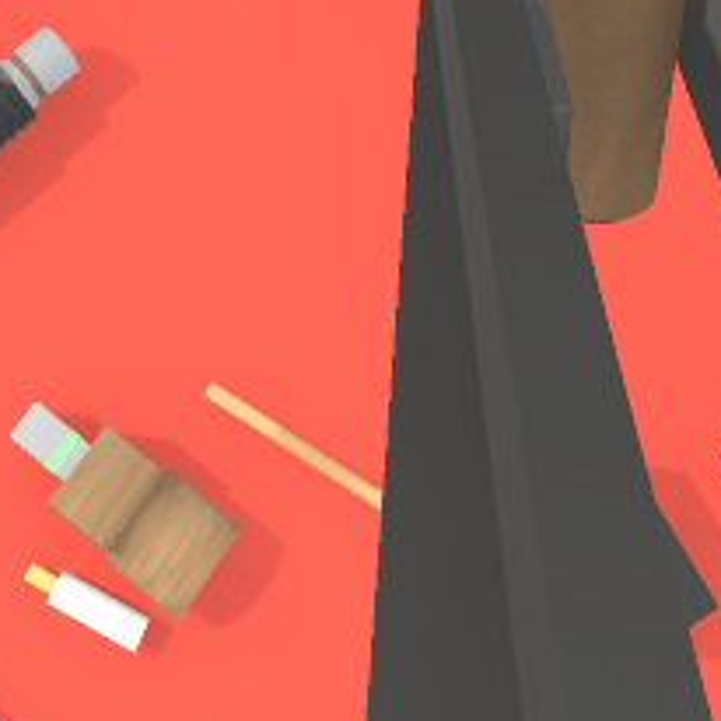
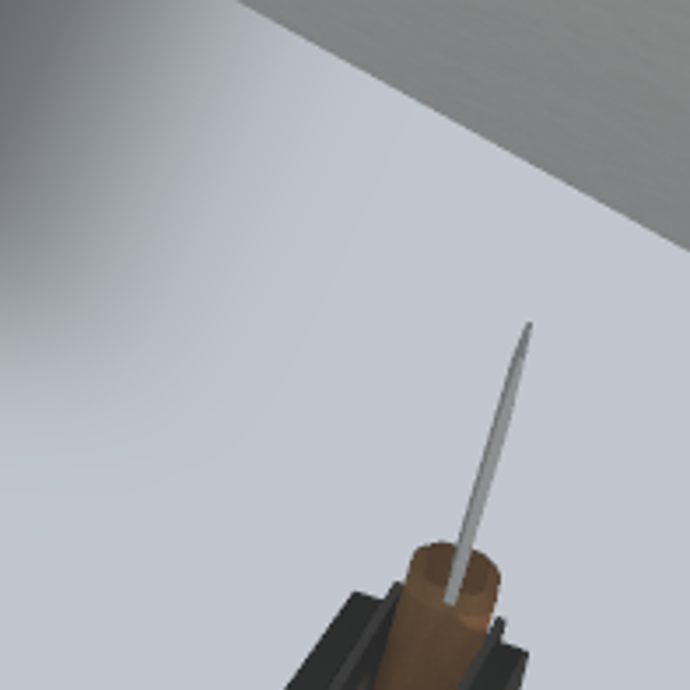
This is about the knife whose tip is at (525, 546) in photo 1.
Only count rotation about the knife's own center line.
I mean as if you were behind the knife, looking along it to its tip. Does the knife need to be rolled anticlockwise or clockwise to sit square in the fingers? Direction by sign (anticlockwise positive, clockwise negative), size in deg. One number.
11

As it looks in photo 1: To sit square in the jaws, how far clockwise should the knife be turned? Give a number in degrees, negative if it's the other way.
-11

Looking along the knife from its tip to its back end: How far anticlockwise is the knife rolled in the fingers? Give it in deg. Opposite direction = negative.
11

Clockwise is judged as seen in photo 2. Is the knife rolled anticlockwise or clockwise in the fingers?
anticlockwise
